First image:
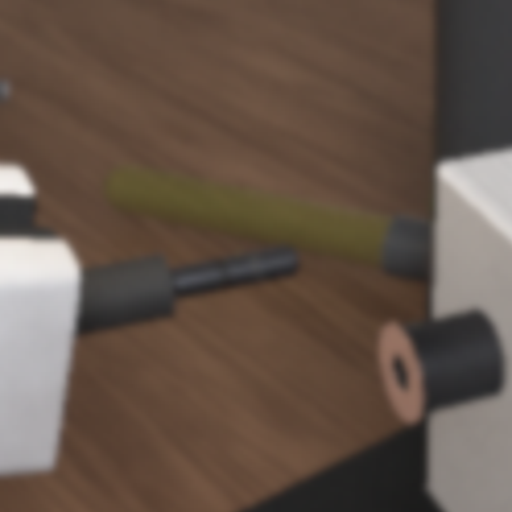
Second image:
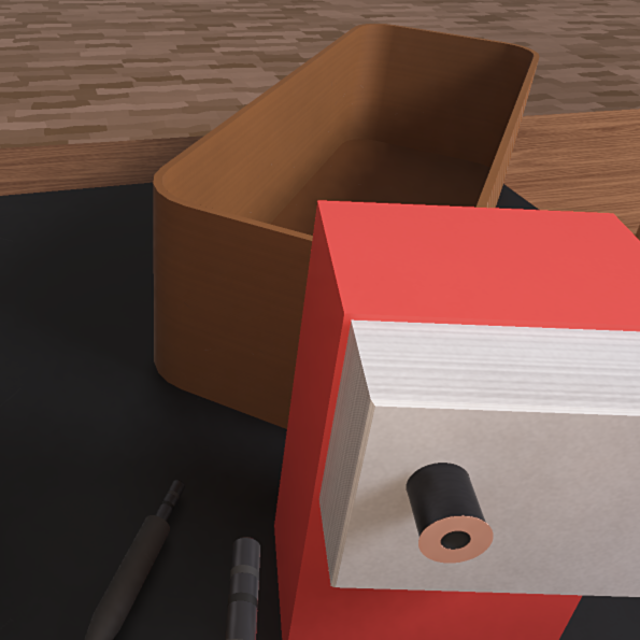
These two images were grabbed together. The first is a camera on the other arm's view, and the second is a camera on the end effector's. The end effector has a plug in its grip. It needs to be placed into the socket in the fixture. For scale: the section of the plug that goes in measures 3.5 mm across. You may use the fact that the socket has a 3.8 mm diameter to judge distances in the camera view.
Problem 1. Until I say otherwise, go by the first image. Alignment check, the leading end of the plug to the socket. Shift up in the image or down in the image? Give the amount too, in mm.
down, 13 mm
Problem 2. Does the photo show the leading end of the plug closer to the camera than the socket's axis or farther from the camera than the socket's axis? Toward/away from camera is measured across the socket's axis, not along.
farther
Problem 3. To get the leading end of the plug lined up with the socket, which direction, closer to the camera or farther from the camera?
closer
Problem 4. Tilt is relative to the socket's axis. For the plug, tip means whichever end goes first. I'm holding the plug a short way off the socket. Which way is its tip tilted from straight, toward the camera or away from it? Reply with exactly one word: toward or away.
toward
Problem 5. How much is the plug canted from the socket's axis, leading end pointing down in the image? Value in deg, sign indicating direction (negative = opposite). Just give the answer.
1
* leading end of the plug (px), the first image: (295, 259)
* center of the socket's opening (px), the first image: (401, 373)
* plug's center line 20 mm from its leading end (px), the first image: (112, 296)
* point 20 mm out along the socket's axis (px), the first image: (196, 423)
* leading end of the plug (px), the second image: (246, 542)
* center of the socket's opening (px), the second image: (455, 540)
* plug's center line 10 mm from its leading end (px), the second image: (241, 619)
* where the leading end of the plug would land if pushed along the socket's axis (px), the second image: (246, 540)
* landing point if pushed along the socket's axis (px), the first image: (297, 259)
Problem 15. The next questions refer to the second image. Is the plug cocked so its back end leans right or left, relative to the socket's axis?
left
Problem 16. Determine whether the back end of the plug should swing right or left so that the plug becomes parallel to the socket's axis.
right
